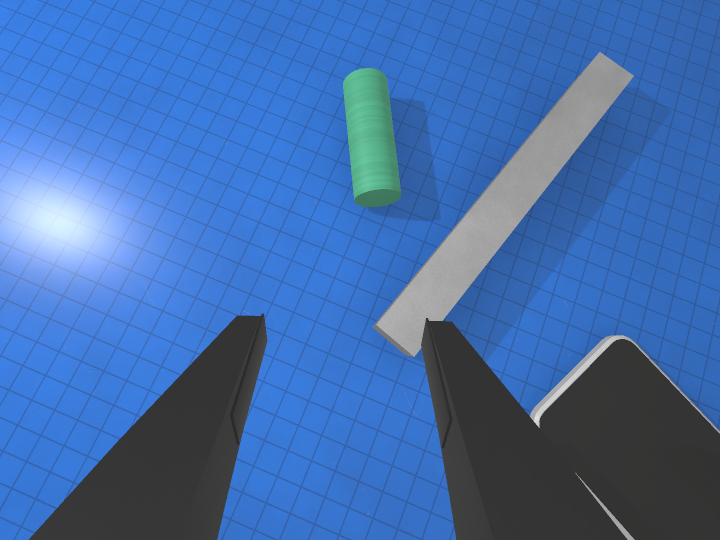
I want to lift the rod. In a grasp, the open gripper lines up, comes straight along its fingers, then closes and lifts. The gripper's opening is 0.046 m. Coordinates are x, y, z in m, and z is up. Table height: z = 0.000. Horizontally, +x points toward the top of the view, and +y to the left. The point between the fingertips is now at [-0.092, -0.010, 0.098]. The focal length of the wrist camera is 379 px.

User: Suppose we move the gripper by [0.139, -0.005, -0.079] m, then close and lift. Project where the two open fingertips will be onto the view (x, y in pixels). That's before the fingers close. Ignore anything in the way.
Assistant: [314, 84] and [395, 88]

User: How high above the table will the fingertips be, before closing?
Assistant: 0.019 m

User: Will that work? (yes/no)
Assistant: yes

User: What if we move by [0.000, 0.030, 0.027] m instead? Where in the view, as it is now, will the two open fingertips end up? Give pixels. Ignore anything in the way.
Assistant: [102, 321] and [314, 327]

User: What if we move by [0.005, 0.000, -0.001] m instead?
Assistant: [267, 311] and [422, 316]

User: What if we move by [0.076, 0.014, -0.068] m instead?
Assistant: [272, 180] and [363, 184]

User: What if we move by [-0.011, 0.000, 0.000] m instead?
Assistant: [264, 366] and [424, 370]
